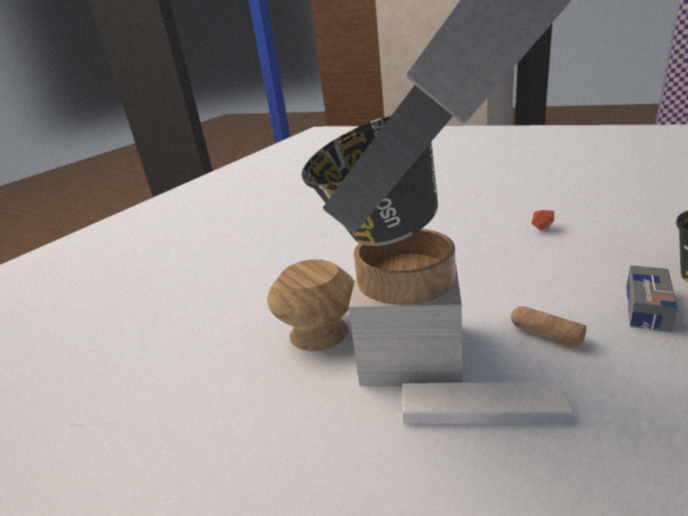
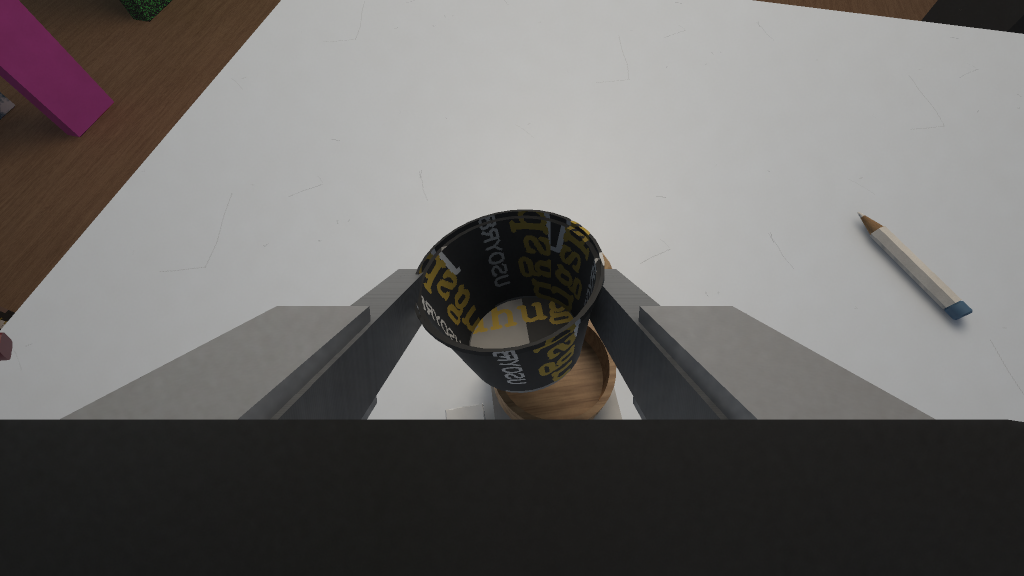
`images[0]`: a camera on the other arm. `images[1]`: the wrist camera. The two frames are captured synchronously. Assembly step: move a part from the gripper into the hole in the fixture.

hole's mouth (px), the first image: [403, 248]
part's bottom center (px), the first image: [393, 217]
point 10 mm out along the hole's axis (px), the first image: [402, 231]
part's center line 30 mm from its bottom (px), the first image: [370, 162]
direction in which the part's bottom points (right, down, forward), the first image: [0.39, 0.77, 0.51]
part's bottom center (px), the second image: [524, 340]
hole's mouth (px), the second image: [553, 363]
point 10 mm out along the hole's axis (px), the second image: [555, 355]
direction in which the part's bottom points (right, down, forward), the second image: [0.18, 0.67, 0.72]
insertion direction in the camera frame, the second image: [0.00, 0.48, 0.88]
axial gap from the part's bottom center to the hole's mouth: 22.9 mm
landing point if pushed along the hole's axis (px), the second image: [523, 361]
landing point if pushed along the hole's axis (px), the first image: [397, 260]

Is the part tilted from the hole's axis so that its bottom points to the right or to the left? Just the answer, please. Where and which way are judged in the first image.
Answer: right

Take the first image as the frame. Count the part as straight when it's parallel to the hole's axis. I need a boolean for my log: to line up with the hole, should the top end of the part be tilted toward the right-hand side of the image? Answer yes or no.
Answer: yes

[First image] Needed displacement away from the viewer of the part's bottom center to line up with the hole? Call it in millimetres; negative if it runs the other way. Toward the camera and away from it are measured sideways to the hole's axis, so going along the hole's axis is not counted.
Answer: 12.3

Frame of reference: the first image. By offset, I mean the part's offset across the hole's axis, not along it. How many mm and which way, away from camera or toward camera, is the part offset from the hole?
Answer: 12.3 mm toward the camera.

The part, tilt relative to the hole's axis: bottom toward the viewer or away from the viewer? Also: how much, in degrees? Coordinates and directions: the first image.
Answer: away, 7°

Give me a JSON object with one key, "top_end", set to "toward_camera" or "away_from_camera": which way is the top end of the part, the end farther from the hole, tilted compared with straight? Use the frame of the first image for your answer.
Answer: {"top_end": "toward_camera"}

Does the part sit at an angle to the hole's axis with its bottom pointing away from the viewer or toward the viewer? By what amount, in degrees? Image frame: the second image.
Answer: toward, 12°

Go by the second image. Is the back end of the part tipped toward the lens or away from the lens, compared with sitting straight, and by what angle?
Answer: Away from the lens, 12°
